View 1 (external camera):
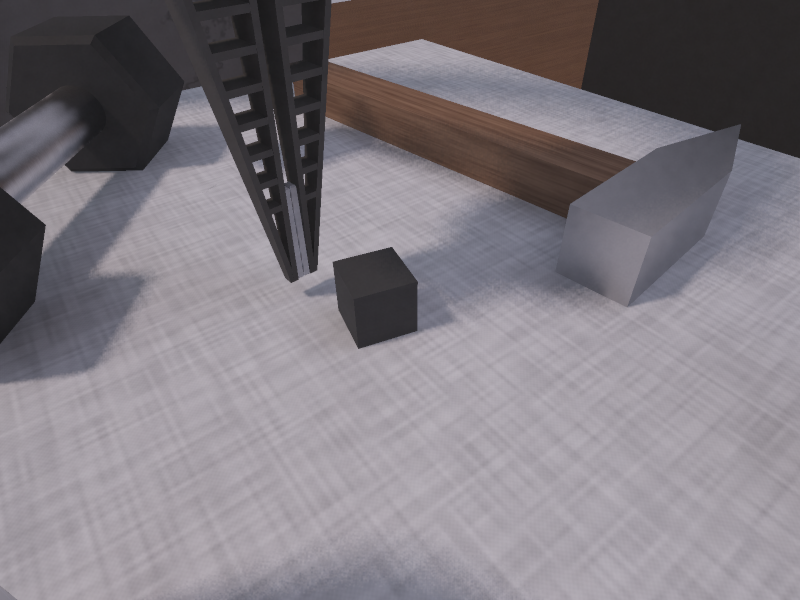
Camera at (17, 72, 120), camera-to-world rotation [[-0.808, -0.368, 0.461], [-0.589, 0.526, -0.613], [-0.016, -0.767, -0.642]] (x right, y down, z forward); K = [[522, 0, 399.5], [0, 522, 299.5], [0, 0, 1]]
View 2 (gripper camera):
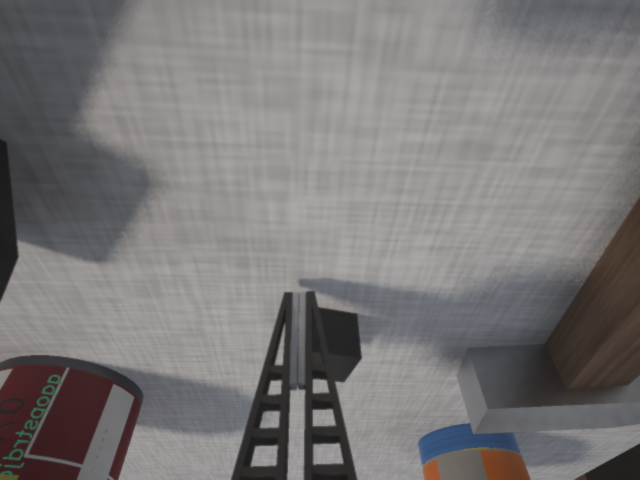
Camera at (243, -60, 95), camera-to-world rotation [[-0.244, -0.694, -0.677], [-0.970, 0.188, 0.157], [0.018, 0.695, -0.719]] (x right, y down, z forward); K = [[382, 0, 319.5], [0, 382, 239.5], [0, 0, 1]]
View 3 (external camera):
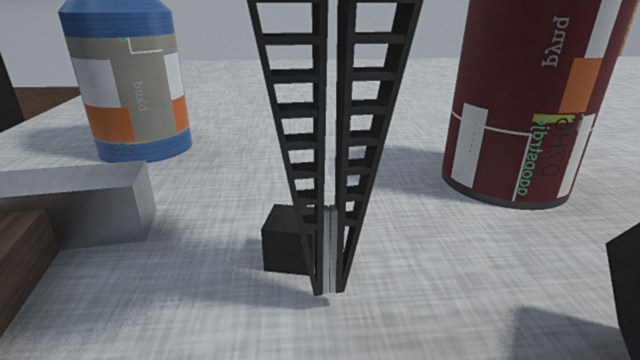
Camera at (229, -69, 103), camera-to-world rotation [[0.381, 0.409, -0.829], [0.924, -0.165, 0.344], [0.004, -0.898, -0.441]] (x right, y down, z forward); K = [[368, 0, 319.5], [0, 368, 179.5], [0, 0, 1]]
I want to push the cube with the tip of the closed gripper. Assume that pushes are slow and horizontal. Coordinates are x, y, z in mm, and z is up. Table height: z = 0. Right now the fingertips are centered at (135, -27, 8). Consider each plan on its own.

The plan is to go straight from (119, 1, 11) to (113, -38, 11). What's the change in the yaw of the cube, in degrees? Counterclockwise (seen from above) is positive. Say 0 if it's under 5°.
-54

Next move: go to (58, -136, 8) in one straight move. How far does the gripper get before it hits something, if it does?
About 114 mm

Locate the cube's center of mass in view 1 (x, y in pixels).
(375, 296)

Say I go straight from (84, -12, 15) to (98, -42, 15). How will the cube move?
It slides, and turns counterclockwise by about 40° (seen from above).

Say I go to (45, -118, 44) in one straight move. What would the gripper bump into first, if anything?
Nothing

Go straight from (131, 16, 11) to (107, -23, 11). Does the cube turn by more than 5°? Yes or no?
No
